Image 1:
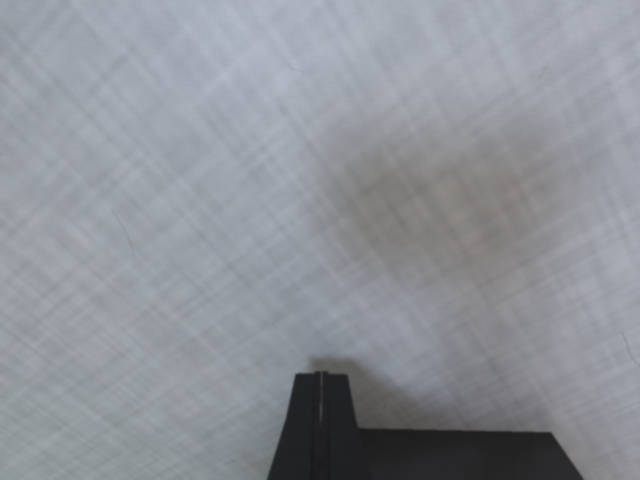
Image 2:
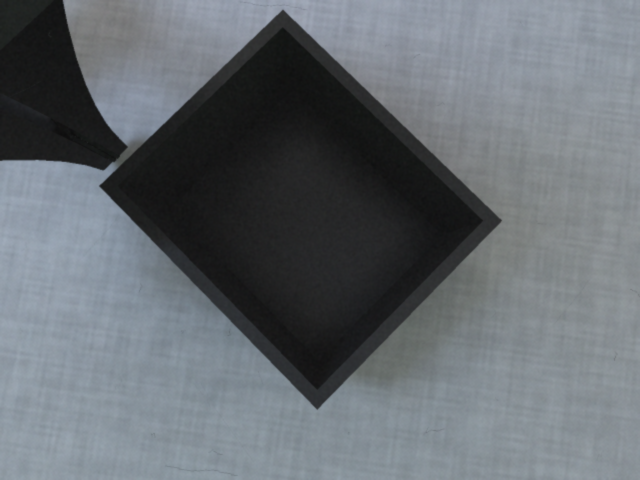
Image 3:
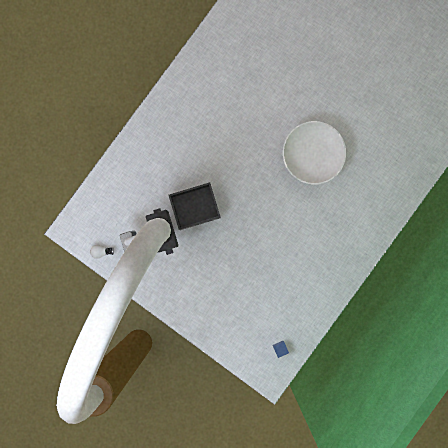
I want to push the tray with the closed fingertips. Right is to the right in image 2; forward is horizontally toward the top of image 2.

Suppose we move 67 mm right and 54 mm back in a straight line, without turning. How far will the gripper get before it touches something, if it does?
About 21 mm
